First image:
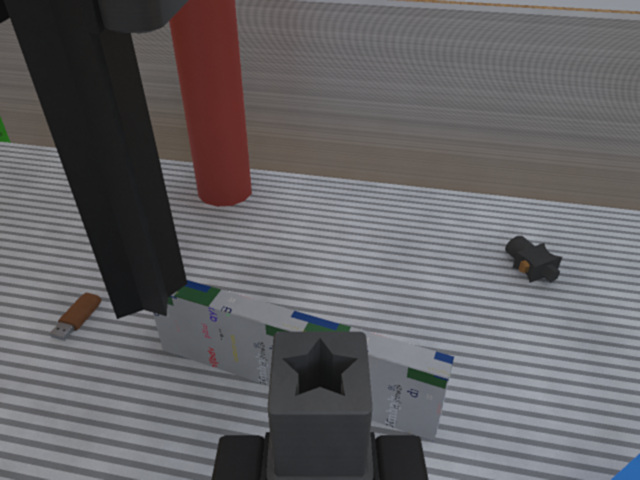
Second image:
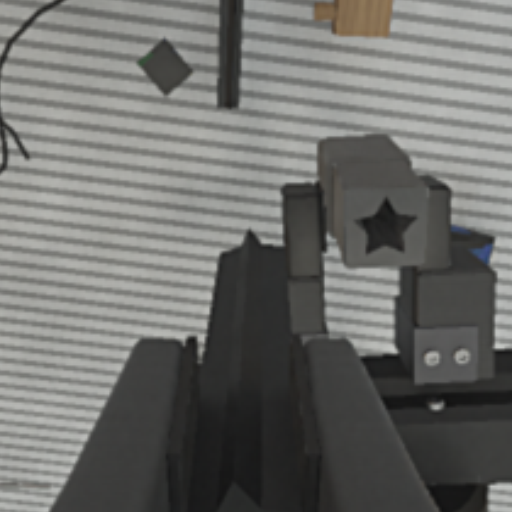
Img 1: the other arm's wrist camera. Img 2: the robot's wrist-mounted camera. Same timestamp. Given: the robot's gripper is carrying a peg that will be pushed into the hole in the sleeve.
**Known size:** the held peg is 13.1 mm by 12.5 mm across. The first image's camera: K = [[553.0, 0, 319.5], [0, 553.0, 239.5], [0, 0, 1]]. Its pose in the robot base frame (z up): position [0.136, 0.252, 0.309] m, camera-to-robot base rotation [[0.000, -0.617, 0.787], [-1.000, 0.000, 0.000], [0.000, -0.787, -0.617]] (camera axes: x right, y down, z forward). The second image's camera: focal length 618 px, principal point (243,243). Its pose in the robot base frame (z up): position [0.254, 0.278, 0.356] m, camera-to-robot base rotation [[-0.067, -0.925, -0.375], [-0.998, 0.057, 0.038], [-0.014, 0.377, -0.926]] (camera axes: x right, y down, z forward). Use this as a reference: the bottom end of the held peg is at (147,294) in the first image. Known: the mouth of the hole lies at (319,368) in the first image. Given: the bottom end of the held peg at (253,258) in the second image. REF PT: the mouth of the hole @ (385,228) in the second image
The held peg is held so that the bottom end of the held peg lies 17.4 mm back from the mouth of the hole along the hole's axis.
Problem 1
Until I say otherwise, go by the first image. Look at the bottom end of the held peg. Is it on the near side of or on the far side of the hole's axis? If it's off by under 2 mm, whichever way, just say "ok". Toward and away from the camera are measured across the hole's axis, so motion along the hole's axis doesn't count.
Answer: far side

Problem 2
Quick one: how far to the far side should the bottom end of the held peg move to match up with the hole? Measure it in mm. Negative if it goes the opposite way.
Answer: -8.3

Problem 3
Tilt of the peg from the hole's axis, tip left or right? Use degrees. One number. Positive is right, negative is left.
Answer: 1

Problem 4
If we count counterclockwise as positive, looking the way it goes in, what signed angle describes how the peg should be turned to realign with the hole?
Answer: -4°

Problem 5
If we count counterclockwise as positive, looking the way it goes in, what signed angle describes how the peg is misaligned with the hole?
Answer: 4°
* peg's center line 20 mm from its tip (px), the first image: (119,198)
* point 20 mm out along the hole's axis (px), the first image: (319,291)
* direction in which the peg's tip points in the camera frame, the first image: [0.02, 0.78, 0.62]
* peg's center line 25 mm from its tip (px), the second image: (251,321)
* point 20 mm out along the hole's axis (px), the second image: (405,265)
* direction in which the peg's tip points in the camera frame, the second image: [0.03, -0.39, 0.92]
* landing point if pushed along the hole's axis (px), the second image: (253,227)
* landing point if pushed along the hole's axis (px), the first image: (165,360)
